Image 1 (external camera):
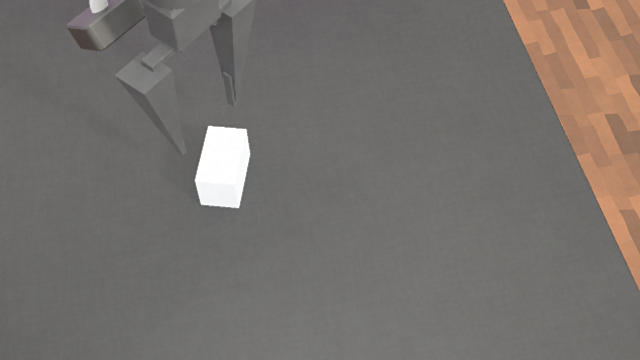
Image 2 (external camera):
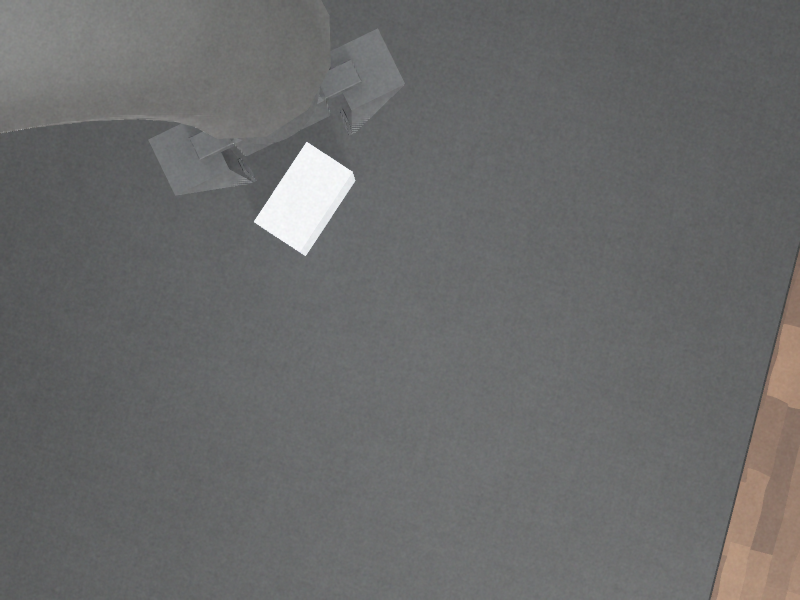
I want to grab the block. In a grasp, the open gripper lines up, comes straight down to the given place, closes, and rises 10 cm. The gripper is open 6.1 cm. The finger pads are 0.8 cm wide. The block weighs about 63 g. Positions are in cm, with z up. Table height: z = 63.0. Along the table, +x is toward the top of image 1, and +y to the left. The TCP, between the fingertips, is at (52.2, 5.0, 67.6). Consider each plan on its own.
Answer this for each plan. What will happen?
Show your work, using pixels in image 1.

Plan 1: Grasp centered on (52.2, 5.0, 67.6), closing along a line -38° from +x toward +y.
Open fingertips: (183, 150) and (230, 105)
Their height above the table: 4.6 cm
Way in: clear.
Between the pads: nothing. They close 1.0 cm short of it.
Answer: The fingers miss it, and close on air.

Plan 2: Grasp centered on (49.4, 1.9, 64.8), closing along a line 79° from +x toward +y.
Open fingertips: (211, 167) and (279, 178)
Their height above the table: 1.8 cm
Way in: a finger hits the block at (205, 158).
Answer: A finger hits the block on the way in.

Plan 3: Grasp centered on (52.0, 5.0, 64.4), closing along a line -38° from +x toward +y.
Open fingertips: (188, 173) and (234, 129)
Their height above the table: 1.4 cm
Way in: clear.
The fingers overlap it by 2.2 cm from their tips.
They meet a corner or a slope.
That's too steep for friction to hold.
Answer: It slips out as the fingers close.
